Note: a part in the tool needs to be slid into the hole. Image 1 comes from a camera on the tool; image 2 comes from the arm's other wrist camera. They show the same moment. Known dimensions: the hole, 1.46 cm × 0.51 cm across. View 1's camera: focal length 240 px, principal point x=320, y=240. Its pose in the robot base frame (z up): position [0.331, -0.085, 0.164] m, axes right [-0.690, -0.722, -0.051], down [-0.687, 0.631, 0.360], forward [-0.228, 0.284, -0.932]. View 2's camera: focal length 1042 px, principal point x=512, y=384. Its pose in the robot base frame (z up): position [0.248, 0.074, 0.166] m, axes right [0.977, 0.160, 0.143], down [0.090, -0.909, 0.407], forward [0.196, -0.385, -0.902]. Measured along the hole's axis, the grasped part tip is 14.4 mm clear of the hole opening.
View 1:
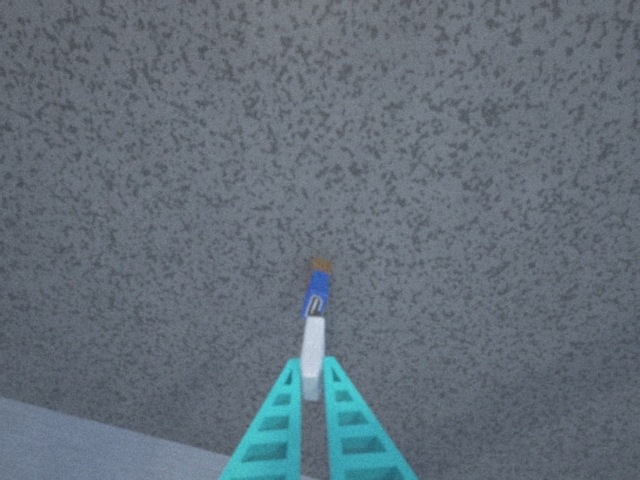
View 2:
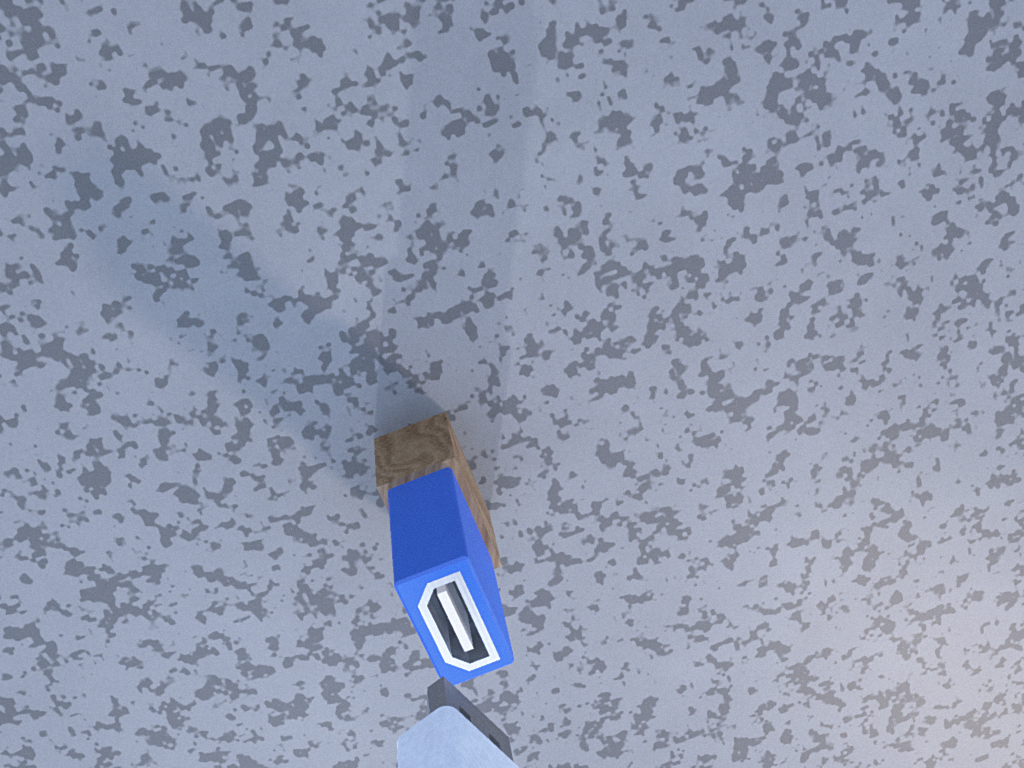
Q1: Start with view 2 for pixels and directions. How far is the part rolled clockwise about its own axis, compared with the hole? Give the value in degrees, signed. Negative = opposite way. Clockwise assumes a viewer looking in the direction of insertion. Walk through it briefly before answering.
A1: Across its tip, its midline runs from x=450, y=724 to x=476, y=705
Matched to the hole, that would run from x=447, y=721 to x=479, y=709
So it's rolled about 18° counterclockwise
Answer: -18

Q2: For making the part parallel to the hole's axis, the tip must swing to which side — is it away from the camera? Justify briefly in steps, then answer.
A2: If it were straight, the part would be seen about 42° from end-on
It's seen about 41° from end-on
Its back end leans 42 - 41 = 1° towards the camera, so its tip points away from the camera
Answer: No

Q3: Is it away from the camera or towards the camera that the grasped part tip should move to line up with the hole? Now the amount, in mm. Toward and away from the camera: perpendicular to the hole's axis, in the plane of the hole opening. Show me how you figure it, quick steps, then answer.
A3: View 2: tip at x=463, y=715, hole at x=456, y=625
View 1: tip at x=317, y=319, hole at x=314, y=307
Let g be the gap along the axis, d the offset away from view 2's camera, and s the offset to the right in view 2
s ≈ -0.9 mm
In view 2 it looks 11.7 mm out along the axis: 0.61 g + 0.79 d = 11.7
In view 1 it looks 6.3 mm out along the axis: 0.6 g - 0.72 d - 0.34 s = 6.3
Solving: g = 14.4 mm, d = 3.7 mm
Answer: Towards, 3.7 mm
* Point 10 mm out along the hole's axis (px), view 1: x=312, y=318
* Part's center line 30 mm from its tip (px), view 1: x=312, y=368
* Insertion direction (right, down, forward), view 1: [0.05, -0.36, 0.93]
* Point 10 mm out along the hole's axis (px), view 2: x=463, y=670
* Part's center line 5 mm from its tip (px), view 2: x=466, y=741
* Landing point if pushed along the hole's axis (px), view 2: x=453, y=646
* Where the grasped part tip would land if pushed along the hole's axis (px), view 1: x=318, y=303

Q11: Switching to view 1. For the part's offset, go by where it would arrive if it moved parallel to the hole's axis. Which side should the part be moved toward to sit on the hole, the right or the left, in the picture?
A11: left

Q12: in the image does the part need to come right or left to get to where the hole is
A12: left
